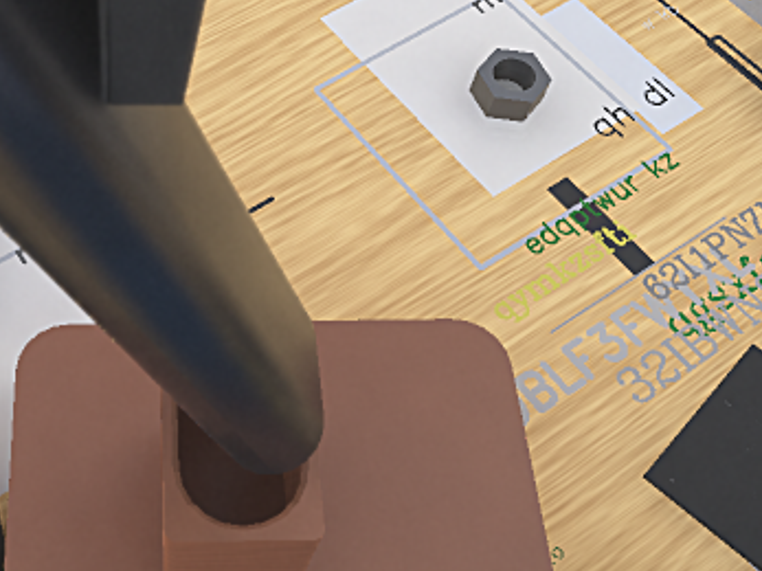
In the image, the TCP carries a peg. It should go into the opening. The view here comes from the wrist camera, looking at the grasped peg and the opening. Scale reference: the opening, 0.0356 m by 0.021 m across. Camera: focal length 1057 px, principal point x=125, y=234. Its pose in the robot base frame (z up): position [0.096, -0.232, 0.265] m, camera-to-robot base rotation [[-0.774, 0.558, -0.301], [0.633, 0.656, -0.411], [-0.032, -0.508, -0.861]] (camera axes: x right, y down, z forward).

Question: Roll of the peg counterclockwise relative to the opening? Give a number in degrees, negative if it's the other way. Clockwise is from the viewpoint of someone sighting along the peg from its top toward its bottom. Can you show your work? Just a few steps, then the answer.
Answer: Across its bottom, its midline runs from x=224, y=390 to x=316, y=377
Matched to the opening, that would run from x=224, y=390 to x=316, y=377
So it's rolled about 0°
=> 0
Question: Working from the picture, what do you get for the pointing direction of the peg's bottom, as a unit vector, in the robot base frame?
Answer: [-0.28, 0.20, -0.94]
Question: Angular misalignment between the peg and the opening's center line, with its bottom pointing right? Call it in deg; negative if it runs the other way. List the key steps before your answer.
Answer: Bottom at x=269, y=383
50 mm back along its center line: x=174, y=256
If it were straight, that would be at x=302, y=236
The difference has a component of 122.2 px left
At about 7.58 px/mm, that's 122.2 / 7.58 = 16.1 mm
Its top leans asin(16.1 / 50) = 19° that way, so its bottom points right
=> 19
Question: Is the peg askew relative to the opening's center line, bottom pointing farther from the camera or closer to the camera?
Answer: farther
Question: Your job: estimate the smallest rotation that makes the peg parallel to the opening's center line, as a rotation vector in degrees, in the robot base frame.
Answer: [-12, -16, 0]
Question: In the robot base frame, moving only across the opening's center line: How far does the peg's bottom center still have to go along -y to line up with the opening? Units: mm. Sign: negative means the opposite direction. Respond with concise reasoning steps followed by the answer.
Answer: Move right ≈ -4.1 mm, along [-0.60, 0.80, 0.00]
Move farther from the camera ≈ -6.2 mm, along [-0.80, -0.60, 0.00]
y: -4.1 × 0.8 + -6.2 × -0.6 = 0.4 mm
=> -0.4
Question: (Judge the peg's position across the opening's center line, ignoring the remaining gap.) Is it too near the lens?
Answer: No
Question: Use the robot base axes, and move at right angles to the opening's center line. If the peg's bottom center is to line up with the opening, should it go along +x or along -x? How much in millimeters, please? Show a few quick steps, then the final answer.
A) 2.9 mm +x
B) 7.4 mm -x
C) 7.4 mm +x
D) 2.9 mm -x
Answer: Move right ≈ -4.1 mm, along [-0.60, 0.80, 0.00]
Move farther from the camera ≈ -6.2 mm, along [-0.80, -0.60, 0.00]
x: -4.1 × -0.6 + -6.2 × -0.8 = 7.4 mm
=> C
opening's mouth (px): x=238, y=421
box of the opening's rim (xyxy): [176, 329, 301, 523]
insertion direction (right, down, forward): [0.03, 0.51, 0.86]
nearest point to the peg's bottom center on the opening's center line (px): x=239, y=411
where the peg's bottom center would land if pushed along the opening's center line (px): x=267, y=394
